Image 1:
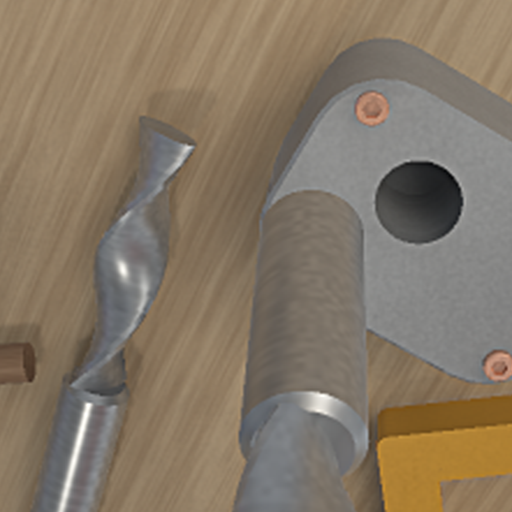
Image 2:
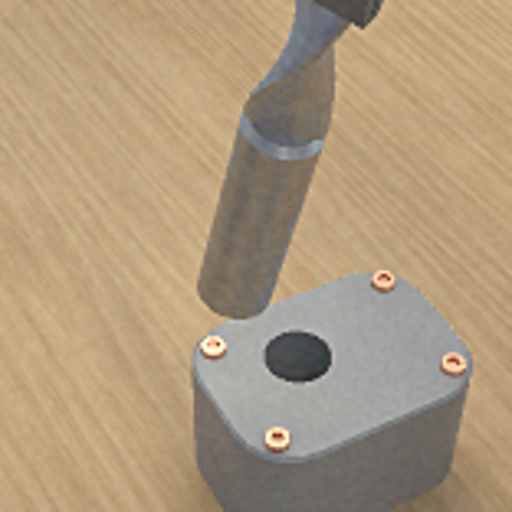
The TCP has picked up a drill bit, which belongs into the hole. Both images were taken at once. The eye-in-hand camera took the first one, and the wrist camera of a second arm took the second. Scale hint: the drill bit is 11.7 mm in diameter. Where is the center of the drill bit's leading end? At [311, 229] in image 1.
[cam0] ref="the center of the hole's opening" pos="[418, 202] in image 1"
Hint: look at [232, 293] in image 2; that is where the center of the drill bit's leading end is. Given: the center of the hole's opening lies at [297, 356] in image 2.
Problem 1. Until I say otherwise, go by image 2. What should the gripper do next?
Tilt the drill bit's tail end 11 degrees left and 4 degrees farther from the camera, pivoting on its leading end. Shift the drill bit 11.0 mm right and 8.8 mm farther from the camera. Then push it straight in.
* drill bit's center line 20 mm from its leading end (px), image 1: [307, 334]
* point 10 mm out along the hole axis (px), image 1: [421, 228]
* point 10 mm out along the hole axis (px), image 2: [300, 318]
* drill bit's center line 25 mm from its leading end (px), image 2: [266, 184]
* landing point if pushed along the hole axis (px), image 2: [232, 393]
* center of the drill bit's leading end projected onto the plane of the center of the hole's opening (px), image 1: [321, 164]
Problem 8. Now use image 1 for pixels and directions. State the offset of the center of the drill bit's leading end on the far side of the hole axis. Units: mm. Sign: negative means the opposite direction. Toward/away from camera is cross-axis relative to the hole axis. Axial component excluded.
-5.1
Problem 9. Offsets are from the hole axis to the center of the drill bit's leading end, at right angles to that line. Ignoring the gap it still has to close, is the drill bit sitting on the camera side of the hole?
Yes
